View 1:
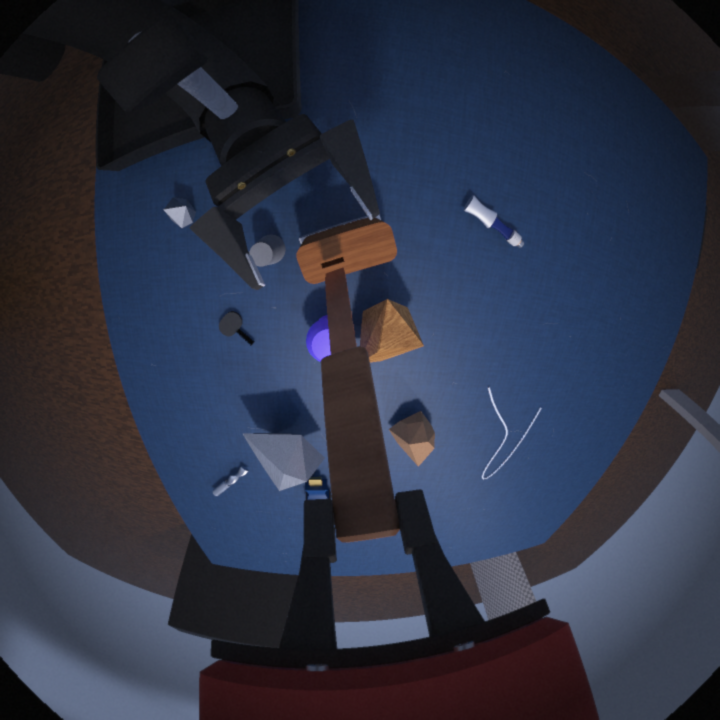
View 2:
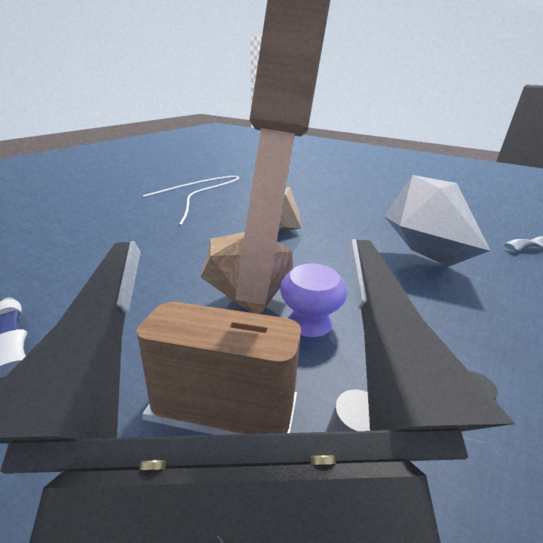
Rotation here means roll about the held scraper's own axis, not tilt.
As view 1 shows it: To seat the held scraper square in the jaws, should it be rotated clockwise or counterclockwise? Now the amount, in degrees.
clockwise, 19 degrees

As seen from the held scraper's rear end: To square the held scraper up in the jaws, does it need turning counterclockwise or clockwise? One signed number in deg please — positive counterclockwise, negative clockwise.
-19

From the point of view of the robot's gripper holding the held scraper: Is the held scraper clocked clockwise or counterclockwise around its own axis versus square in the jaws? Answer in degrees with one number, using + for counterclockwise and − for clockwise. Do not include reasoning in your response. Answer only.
19
